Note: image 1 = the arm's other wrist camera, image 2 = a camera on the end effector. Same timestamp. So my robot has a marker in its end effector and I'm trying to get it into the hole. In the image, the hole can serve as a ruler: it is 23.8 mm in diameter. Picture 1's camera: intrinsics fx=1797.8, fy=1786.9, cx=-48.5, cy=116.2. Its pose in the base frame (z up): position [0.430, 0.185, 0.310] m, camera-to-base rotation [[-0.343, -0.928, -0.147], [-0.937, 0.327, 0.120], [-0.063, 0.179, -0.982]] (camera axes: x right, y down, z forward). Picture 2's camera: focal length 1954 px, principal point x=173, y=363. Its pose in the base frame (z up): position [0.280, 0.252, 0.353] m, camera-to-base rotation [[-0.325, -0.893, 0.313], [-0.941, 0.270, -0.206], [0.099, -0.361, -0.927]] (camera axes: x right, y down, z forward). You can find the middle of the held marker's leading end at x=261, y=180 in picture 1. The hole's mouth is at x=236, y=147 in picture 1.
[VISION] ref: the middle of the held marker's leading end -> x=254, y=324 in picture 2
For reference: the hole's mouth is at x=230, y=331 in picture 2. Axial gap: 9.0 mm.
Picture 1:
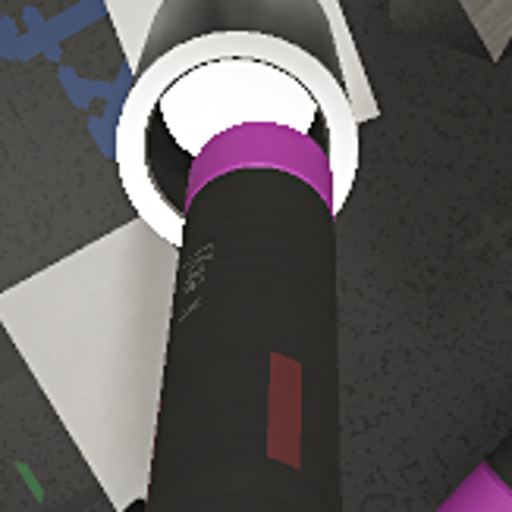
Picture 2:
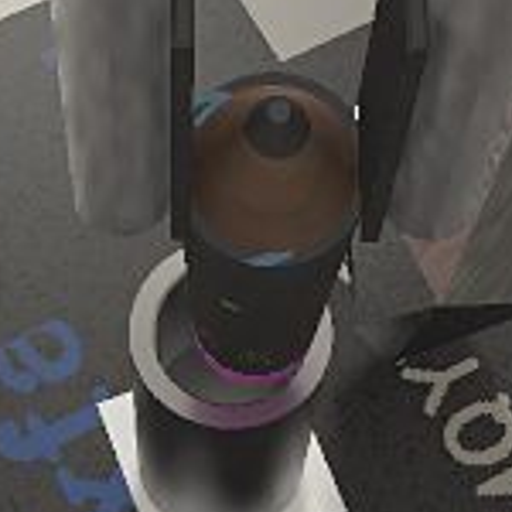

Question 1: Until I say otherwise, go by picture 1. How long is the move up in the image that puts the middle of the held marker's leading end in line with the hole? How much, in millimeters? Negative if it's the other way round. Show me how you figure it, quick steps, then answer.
Leading end at x=261, y=180, hole at x=236, y=147
Gap along the axis ≈ 9.0 mm
Pushed straight in, it lands at x=260, y=164
Its miss has a component of 15.4 px down in the image
Scale that way ≈ 7.21 px/mm
Offset = 15.4 / 7.21 = 2.1 mm
So: 2.1
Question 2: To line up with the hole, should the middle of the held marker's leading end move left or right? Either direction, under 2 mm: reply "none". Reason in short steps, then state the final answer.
Leading end at x=261, y=180, hole at x=236, y=147
Gap along the axis ≈ 9.0 mm
Pushed straight in, it lands at x=260, y=164
Its miss has a component of 25.4 px right
Scale that way ≈ 7.57 px/mm
Offset = 25.4 / 7.57 = 3.4 mm
So: left
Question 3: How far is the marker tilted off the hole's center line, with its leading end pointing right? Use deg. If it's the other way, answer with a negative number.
1
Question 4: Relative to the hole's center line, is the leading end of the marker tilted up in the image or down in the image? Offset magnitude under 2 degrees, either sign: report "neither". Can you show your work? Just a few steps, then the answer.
Leading end at x=261, y=180
50 mm back along its center line: x=249, y=400
If it were straight, that would be at x=263, y=302
The difference has a component of 102.9 px down in the image
At about 9.11 px/mm, that's 102.9 / 9.11 = 11.3 mm
Its rear end leans asin(11.3 / 50) = 13° that way, so its leading end points up in the image
So: up
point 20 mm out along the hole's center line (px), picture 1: x=234, y=185
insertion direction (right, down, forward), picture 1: [0.16, -0.22, 0.96]
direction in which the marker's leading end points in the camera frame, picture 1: [0.18, -0.43, 0.89]
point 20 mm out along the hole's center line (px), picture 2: x=234, y=284
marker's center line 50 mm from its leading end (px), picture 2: x=260, y=275
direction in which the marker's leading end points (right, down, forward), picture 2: [0.03, 0.11, 0.99]
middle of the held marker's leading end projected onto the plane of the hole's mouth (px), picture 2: x=252, y=344
